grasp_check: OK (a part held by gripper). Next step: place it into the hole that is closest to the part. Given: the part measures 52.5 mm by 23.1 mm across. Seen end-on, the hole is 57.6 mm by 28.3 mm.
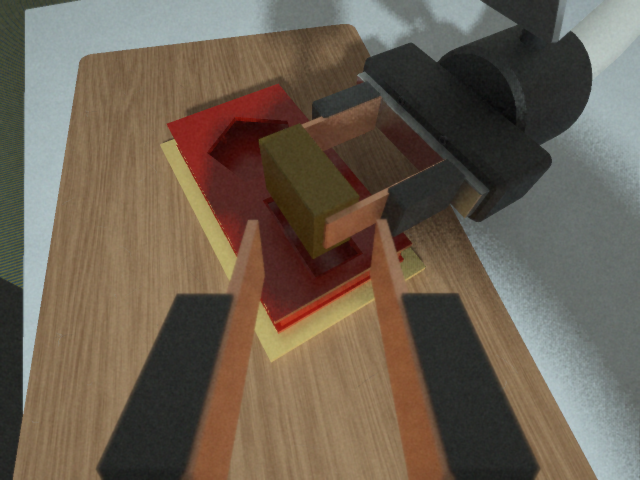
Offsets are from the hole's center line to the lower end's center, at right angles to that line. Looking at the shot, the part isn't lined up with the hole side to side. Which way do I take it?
Right
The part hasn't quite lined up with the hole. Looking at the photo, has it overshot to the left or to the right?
It has overshot to the left.
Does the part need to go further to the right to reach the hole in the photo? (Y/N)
Y
